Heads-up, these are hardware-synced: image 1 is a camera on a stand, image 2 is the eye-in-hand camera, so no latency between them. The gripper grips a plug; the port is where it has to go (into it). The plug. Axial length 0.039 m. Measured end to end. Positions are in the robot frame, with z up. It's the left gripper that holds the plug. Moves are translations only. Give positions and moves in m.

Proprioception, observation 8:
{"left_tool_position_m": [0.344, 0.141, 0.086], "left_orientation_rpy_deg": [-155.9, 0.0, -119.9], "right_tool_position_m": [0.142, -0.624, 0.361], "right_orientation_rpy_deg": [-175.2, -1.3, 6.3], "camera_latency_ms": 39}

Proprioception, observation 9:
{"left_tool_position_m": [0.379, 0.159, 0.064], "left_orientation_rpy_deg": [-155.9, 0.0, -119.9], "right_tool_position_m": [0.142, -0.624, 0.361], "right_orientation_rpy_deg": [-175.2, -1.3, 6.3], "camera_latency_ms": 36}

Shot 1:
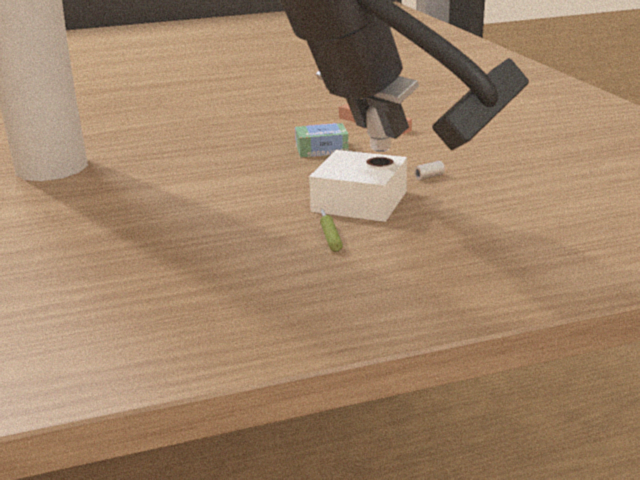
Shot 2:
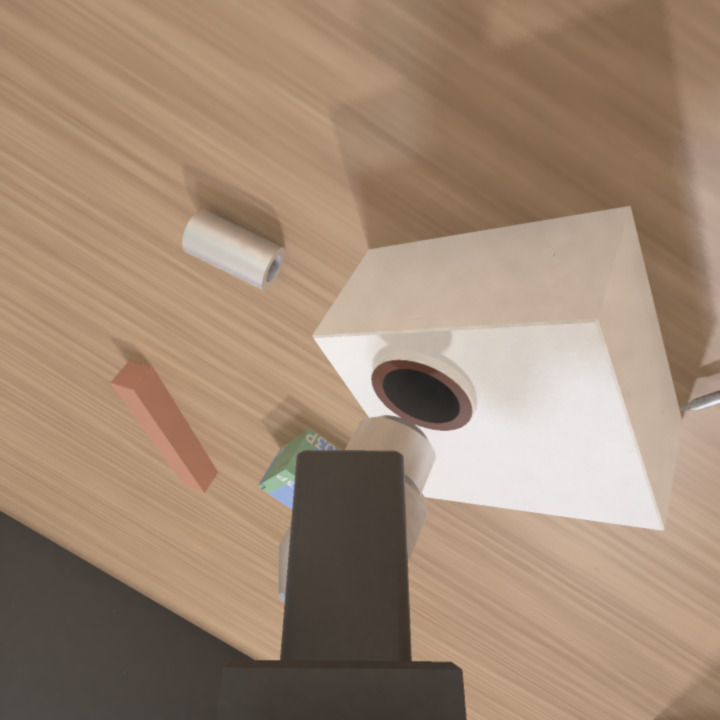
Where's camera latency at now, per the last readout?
36 ms

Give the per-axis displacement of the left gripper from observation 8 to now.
[0.035, 0.018, -0.022]

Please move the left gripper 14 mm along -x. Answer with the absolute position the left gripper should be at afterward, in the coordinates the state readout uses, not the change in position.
[0.365, 0.159, 0.064]
